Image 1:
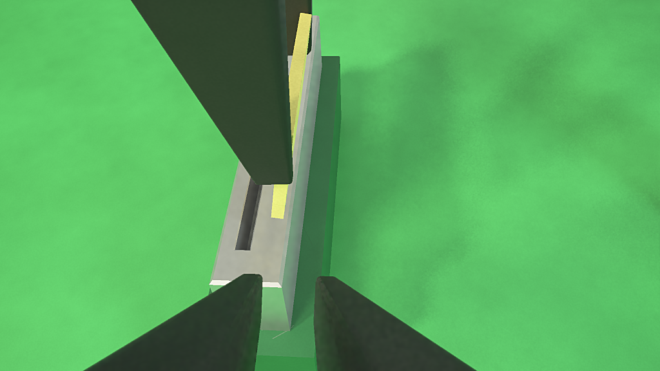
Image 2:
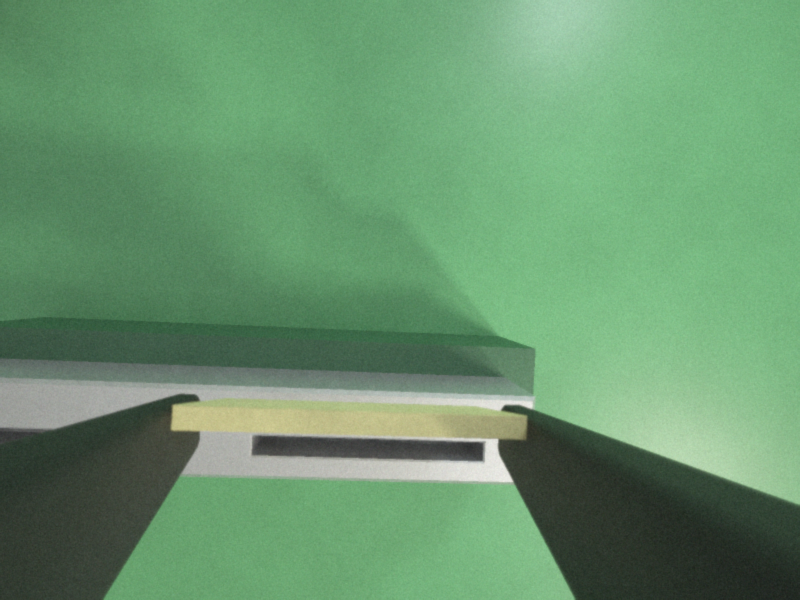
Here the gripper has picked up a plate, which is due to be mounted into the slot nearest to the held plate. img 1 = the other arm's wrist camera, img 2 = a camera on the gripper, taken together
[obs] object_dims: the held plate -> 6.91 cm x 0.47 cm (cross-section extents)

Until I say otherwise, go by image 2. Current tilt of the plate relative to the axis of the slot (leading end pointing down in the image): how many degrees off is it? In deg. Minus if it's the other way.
10
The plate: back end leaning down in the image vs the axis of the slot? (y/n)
no
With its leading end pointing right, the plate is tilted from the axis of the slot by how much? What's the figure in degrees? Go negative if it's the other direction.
-1
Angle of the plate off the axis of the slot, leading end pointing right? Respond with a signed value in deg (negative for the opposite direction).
-1
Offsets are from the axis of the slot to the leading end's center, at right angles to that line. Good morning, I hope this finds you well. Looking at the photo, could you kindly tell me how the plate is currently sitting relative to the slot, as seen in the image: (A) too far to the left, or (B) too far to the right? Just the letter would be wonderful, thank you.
A
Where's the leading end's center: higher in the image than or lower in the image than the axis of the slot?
higher
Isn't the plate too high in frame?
Yes
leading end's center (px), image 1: [287, 153]
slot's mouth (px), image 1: [255, 182]
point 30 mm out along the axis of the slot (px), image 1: [245, 133]
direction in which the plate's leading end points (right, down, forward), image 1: [-0.14, 0.63, 0.76]
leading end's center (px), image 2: [352, 410]
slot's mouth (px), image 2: [369, 449]
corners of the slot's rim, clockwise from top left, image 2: [251, 435], [484, 442], [483, 462], [251, 455]
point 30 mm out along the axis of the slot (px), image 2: [370, 484]
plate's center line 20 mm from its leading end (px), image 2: [352, 414]
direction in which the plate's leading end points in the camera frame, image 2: [-0.08, 0.13, 0.99]
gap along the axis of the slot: 13 mm
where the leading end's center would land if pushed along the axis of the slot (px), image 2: [353, 400]
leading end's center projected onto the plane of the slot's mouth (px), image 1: [290, 174]
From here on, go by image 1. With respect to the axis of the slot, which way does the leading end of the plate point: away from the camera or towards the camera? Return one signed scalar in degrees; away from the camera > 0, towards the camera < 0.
3
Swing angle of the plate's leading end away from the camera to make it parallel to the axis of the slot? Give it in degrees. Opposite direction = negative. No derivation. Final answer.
-3
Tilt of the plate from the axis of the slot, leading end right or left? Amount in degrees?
9° left
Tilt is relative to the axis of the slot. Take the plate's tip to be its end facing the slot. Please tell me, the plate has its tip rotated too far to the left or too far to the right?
Too far to the left.
